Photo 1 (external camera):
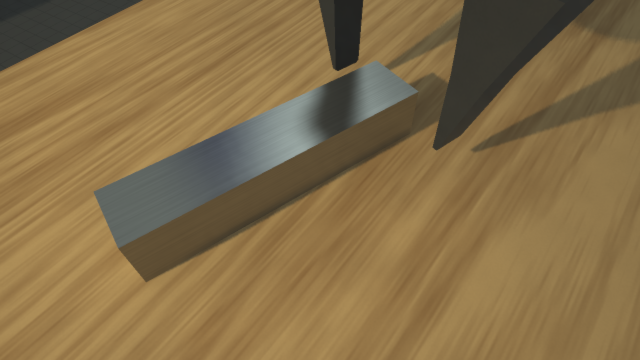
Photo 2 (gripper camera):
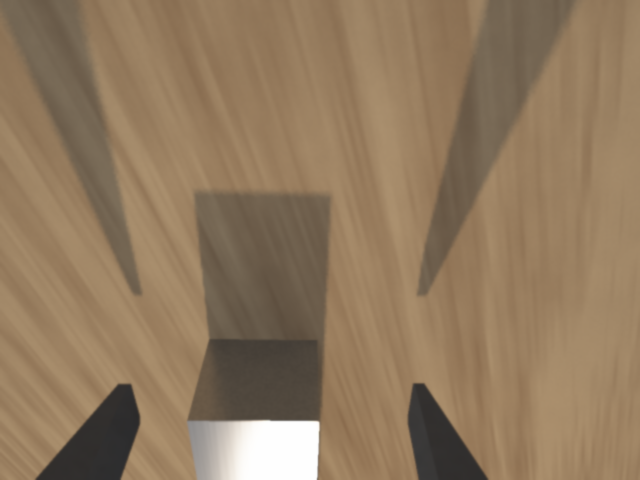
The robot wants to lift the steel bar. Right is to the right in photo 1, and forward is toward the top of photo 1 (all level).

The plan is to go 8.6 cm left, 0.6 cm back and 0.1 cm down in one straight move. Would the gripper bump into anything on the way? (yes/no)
yes
